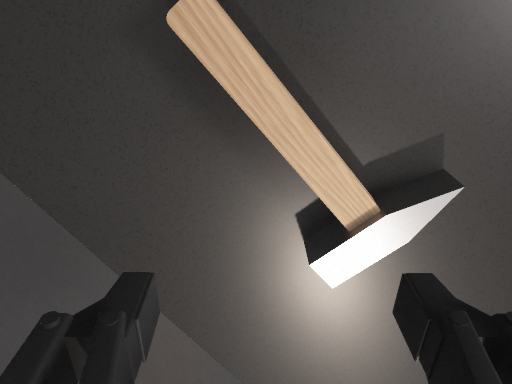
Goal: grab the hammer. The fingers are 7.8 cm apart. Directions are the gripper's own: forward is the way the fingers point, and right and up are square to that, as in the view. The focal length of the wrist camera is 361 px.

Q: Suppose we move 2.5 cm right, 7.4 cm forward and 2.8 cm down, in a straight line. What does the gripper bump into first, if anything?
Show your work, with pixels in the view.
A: Path of the gripper's tip: [278, 293] to [311, 236]
Height above the table: 11.1 cm to 3.7 cm
Nothing is in the way.
Answer: Nothing

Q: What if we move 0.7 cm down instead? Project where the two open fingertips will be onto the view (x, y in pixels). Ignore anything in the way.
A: [159, 308] and [392, 308]
